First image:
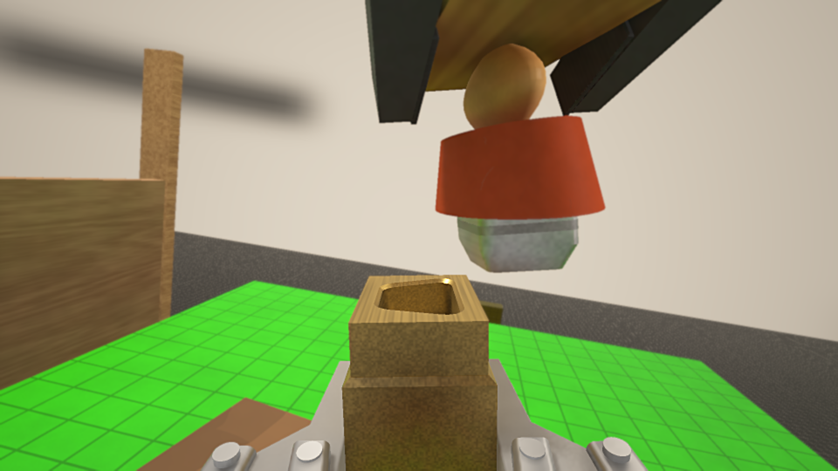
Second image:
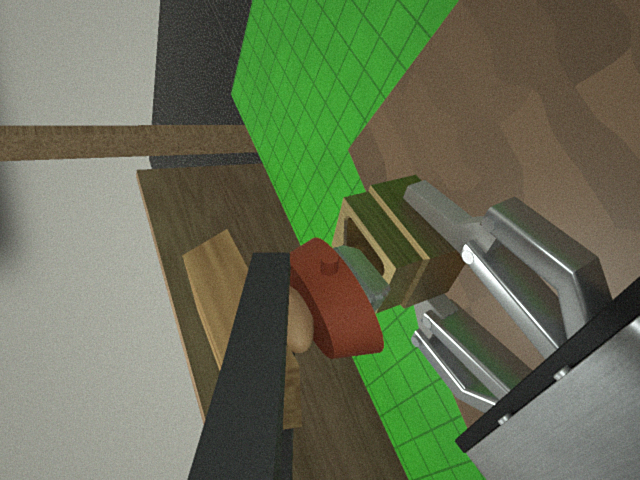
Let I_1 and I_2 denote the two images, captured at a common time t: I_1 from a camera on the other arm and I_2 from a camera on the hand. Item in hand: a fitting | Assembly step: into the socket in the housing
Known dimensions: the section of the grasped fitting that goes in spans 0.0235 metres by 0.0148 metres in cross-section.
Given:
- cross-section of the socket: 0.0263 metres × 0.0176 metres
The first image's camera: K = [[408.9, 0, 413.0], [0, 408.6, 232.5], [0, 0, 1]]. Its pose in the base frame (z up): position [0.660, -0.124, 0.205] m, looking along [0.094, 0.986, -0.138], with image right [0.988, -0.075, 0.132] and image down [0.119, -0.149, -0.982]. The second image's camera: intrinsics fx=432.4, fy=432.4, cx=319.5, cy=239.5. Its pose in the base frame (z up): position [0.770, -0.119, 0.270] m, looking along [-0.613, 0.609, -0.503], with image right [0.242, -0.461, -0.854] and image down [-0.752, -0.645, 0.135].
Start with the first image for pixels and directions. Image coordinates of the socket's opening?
(418, 294)

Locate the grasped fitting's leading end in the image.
(509, 261)

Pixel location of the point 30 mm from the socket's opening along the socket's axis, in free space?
(415, 164)

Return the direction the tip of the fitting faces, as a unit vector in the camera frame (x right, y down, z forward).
[0.09, 0.99, 0.14]

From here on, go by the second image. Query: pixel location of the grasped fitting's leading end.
(371, 279)

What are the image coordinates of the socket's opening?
(359, 255)

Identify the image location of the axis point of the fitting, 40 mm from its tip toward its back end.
(246, 326)

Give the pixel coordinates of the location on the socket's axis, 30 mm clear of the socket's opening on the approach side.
(285, 278)

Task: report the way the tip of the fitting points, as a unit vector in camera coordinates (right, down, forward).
[0.90, -0.29, 0.34]

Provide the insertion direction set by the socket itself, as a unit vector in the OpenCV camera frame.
[0.88, -0.24, 0.40]

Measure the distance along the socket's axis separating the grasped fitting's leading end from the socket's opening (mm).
12.1 mm

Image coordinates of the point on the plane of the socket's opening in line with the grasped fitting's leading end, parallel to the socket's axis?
(403, 269)

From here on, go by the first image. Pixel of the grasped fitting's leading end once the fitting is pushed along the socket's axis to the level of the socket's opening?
(508, 326)

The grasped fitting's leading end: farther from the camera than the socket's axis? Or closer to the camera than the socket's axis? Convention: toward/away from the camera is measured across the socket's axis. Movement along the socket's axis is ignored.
closer

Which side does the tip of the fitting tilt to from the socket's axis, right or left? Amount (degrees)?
right, 4°

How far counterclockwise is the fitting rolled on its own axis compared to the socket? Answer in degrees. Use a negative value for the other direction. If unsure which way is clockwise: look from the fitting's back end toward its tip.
10

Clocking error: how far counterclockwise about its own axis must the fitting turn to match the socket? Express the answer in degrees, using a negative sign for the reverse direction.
-10

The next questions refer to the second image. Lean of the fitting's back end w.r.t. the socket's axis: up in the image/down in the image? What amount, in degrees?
down, 2°

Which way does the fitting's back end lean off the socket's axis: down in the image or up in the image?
down
